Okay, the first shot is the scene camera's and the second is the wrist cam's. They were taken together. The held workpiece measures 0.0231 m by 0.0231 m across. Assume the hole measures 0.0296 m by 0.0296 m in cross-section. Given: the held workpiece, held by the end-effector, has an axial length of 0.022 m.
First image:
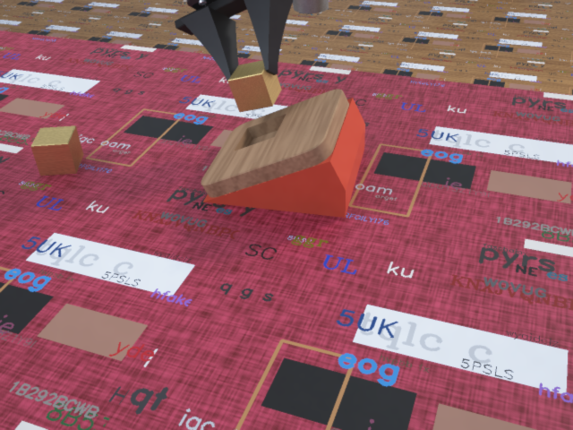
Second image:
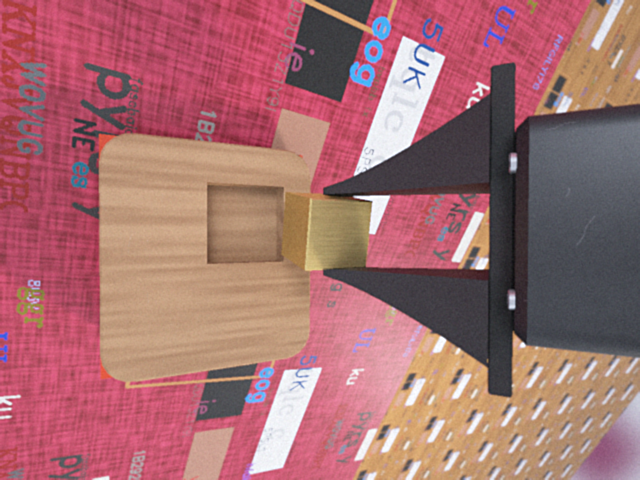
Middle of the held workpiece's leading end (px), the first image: (260, 101)
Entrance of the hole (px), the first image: (260, 132)
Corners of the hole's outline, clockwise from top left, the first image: (247, 128), (286, 113), (274, 136), (233, 151)
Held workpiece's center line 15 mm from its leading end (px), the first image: (253, 80)
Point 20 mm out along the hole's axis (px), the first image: (244, 105)
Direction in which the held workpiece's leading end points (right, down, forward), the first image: [0.29, 0.80, 0.52]
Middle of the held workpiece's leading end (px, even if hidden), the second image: (311, 223)
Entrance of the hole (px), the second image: (247, 223)
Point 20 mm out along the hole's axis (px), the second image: (263, 222)
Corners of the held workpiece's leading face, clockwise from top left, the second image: (286, 193), (339, 195), (334, 251), (282, 253)
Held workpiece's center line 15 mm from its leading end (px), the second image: (329, 231)
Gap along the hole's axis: 11.2 mm
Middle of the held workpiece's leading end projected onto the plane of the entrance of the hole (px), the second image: (299, 224)
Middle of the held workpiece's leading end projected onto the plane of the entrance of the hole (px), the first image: (269, 116)

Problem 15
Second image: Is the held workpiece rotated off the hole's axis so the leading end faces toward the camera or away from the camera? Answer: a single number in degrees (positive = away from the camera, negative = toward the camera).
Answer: 1

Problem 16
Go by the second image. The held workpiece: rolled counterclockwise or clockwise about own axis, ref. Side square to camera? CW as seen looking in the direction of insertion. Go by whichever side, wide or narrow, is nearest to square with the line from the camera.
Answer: Counterclockwise

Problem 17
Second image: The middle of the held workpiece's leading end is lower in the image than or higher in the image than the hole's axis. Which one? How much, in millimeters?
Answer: Lower, 1.4 mm

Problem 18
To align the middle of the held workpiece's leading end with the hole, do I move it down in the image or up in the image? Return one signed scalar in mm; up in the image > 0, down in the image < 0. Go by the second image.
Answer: 1.4

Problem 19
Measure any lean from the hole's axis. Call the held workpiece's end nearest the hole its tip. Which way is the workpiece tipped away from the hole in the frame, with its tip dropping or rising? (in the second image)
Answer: rising

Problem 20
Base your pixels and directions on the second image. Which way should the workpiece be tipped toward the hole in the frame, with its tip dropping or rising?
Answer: dropping

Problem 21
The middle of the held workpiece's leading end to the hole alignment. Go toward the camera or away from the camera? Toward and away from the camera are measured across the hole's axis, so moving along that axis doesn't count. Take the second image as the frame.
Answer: Toward

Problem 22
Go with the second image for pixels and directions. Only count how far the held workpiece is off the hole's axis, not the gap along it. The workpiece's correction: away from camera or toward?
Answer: Toward the camera.
